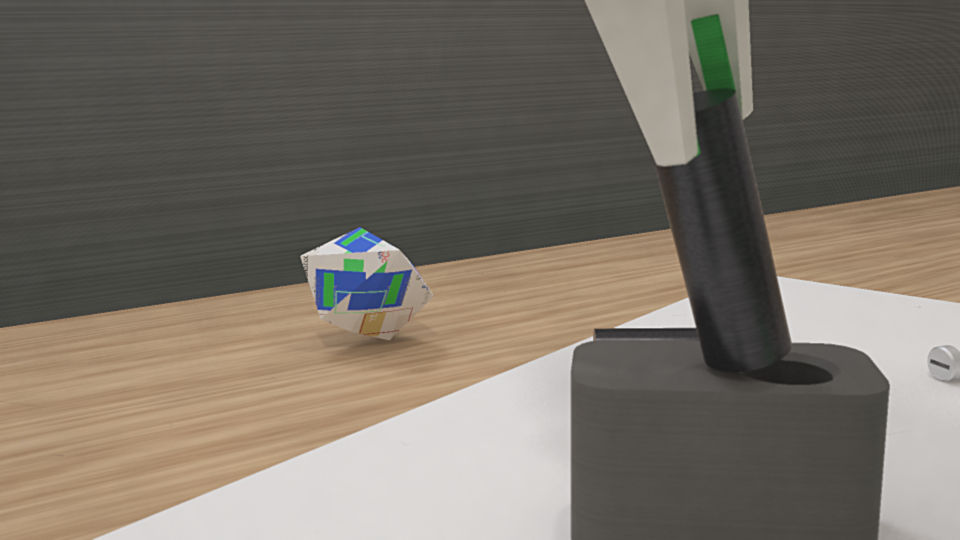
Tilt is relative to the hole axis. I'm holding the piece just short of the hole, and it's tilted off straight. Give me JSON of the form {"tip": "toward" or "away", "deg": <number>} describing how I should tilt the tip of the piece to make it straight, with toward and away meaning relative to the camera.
{"tip": "toward", "deg": 9}
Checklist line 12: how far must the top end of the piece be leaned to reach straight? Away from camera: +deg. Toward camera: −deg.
9°
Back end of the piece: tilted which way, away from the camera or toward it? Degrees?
Toward the camera, 9°
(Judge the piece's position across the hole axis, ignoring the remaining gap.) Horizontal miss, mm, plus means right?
-11 mm
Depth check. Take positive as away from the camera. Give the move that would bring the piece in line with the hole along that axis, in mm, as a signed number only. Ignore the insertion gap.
+4
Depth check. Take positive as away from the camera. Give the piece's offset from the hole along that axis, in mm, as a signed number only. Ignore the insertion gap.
-4
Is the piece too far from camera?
No
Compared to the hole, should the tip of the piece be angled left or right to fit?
Left.
